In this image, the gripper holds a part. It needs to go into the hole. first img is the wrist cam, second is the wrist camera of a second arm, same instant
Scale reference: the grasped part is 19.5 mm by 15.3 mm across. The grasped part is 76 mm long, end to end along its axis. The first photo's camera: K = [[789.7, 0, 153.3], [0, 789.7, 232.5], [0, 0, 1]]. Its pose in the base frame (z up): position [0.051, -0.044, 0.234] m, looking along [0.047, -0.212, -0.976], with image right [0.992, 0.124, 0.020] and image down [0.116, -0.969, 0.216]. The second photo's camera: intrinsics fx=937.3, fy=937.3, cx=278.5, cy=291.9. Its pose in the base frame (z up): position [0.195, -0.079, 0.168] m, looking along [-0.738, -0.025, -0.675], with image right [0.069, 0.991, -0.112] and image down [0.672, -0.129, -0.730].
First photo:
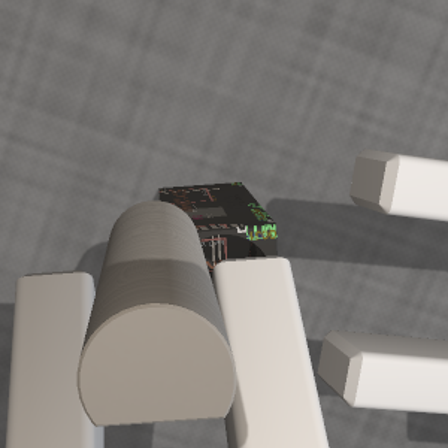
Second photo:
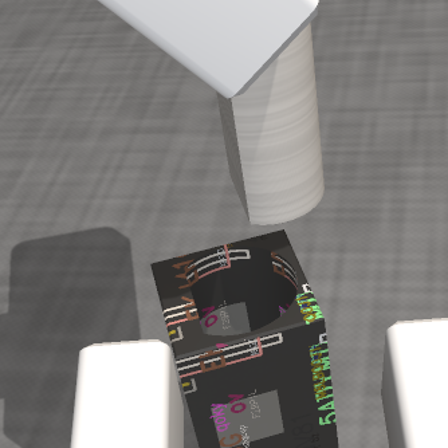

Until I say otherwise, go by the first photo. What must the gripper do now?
Move the part 16 mm right and 10 mm down in the image. Then slide it straight in.
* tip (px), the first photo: (154, 244)
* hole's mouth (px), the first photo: (224, 281)
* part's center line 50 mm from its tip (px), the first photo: (155, 315)
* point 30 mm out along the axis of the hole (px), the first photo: (241, 325)
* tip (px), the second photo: (270, 193)
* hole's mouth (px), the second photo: (232, 288)
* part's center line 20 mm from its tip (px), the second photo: (257, 93)
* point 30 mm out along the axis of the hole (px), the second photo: (203, 140)
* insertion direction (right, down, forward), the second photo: [0.11, 0.73, 0.67]
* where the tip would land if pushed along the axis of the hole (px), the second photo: (274, 220)
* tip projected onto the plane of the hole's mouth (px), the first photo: (153, 238)
